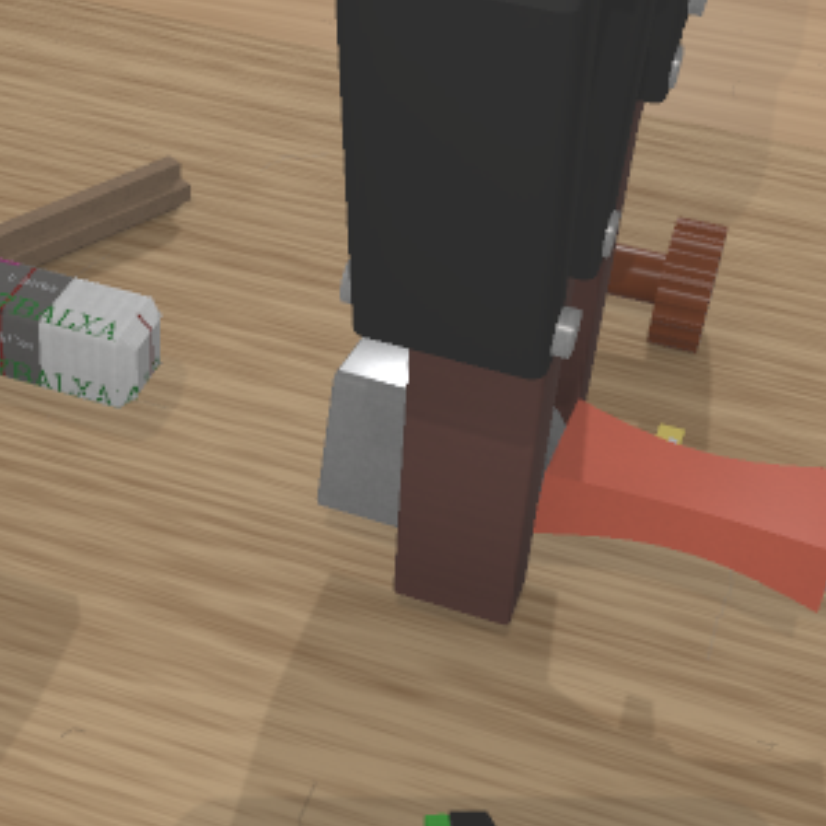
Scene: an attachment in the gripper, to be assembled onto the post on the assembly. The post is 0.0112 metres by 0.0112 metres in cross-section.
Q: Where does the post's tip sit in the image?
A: [149, 356]

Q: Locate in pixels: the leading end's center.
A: [348, 408]

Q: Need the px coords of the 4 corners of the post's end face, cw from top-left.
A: [162, 312], [162, 364], [135, 401], [135, 348]

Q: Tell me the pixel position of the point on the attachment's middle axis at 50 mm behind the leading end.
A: [750, 516]

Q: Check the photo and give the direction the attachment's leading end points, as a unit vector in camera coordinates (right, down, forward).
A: [-0.93, -0.26, 0.26]

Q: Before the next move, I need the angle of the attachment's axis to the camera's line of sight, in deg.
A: 78°

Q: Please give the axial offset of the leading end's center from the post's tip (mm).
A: 26.2 mm

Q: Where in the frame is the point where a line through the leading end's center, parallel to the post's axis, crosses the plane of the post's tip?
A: [156, 356]

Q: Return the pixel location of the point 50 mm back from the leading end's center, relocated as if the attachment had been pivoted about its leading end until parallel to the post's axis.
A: [750, 516]

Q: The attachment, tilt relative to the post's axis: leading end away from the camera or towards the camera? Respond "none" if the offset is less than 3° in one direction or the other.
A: none

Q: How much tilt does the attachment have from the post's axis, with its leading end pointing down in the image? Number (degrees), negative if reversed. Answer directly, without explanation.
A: 0

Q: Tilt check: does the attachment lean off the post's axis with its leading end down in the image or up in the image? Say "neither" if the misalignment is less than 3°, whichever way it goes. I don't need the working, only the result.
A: neither

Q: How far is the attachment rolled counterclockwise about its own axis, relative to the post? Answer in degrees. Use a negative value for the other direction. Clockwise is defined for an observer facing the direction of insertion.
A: -10

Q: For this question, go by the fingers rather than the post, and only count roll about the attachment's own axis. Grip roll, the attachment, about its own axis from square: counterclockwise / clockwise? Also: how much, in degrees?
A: Clockwise, 16°

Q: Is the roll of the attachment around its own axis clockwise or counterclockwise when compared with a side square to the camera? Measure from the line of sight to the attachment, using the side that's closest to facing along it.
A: Counterclockwise

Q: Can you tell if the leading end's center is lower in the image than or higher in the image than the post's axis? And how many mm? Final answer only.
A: Higher, 0.3 mm

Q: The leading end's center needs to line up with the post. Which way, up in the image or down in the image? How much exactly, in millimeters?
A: Down, 0.3 mm
